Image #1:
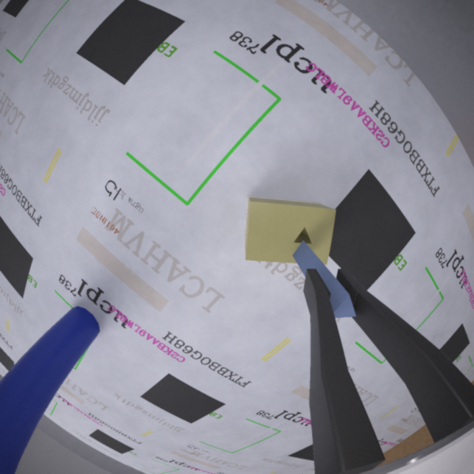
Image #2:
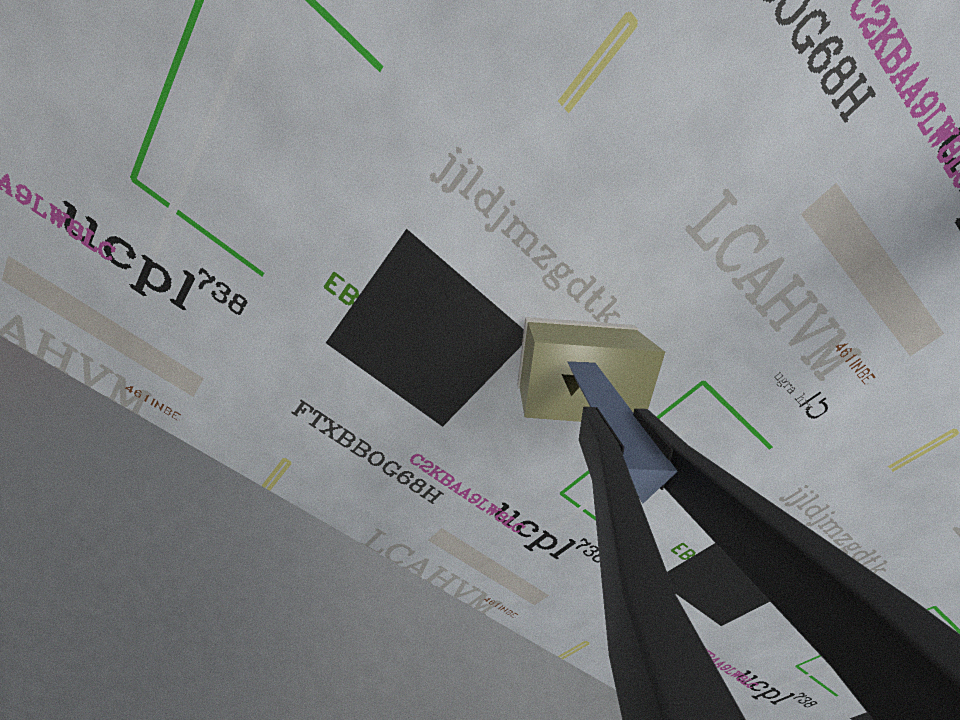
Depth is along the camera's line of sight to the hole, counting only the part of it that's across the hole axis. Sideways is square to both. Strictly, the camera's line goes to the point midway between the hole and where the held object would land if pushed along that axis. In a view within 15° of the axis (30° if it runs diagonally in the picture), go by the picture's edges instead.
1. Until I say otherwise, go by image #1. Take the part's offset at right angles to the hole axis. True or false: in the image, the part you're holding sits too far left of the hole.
True

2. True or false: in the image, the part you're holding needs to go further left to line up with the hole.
False

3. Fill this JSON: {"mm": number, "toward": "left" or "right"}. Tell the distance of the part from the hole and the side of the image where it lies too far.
{"mm": 1.6, "toward": "left"}

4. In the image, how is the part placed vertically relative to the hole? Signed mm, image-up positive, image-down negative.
-10.6 mm

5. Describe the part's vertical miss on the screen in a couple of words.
Too far down

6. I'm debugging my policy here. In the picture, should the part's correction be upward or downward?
Upward

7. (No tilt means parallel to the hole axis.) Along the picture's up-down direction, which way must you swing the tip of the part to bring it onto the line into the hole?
Downward

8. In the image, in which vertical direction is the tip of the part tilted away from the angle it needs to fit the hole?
Up

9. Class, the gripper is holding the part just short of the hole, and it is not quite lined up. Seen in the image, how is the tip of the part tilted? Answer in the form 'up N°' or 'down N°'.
up 2°
